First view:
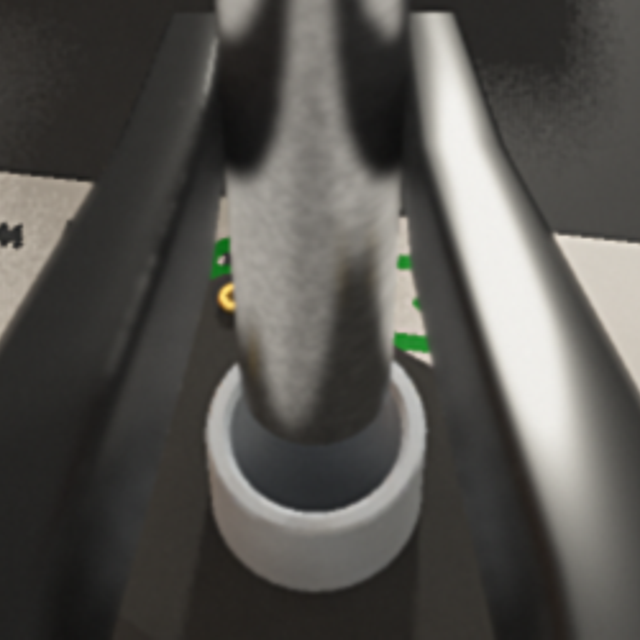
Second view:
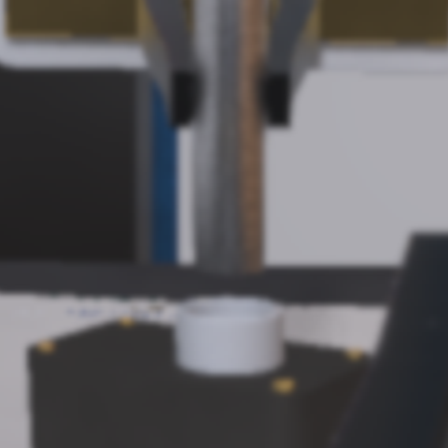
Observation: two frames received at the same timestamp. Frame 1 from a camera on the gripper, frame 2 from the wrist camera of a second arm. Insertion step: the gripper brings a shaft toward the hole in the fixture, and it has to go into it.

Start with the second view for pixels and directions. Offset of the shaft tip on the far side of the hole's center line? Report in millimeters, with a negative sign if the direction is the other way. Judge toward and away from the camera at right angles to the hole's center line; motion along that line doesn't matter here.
-0.1
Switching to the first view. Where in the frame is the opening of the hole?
(316,424)
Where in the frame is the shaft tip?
(315,374)
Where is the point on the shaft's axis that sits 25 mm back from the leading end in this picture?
(314,222)
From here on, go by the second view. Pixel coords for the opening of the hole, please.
(229,308)
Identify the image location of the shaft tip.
(229,267)
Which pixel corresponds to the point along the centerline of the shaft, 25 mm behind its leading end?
(229,157)
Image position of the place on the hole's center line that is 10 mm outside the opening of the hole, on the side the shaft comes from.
(229,264)
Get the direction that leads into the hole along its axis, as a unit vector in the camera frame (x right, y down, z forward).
[-0.02, 1.00, 0.05]
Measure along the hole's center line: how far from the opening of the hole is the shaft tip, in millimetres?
9.4 mm
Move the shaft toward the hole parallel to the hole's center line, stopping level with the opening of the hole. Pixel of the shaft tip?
(229,308)
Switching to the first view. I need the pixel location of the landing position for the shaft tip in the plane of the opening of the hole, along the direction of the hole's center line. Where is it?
(316,423)
